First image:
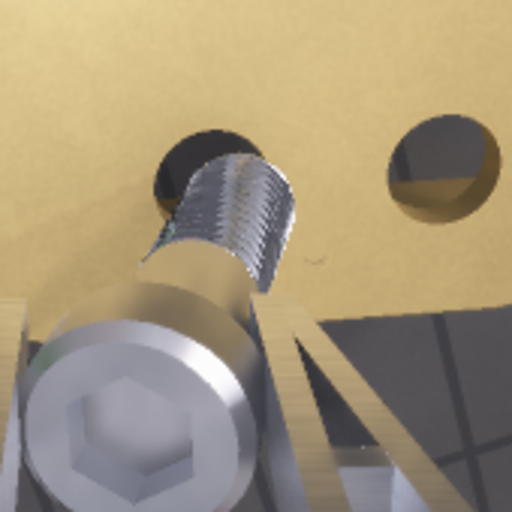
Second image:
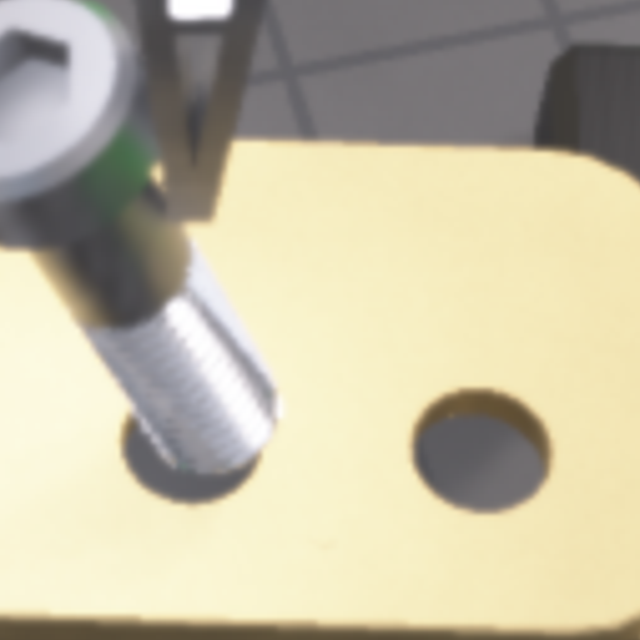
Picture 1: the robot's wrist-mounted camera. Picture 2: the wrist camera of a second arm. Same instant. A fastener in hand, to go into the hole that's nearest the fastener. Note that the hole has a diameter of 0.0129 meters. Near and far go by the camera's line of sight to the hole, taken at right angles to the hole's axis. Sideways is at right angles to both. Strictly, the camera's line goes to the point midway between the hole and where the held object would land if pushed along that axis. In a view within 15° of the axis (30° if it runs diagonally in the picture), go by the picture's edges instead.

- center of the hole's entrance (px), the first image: (212, 186)
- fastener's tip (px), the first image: (240, 203)
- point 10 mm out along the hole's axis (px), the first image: (228, 220)
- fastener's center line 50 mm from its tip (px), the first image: (132, 436)
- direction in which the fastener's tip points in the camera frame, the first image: [0.25, -0.39, 0.89]
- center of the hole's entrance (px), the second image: (191, 441)
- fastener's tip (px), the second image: (218, 418)
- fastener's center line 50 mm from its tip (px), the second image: (13, 91)
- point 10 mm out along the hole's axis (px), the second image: (195, 385)
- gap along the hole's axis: 5.0 mm
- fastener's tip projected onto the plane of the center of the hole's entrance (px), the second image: (216, 445)
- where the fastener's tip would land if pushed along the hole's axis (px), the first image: (232, 187)
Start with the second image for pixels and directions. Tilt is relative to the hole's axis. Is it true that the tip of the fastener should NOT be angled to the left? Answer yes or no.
no
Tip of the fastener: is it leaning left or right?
Right.
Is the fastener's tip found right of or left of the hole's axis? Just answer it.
right
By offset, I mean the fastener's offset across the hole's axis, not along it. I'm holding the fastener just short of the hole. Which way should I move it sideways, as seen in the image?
Left.
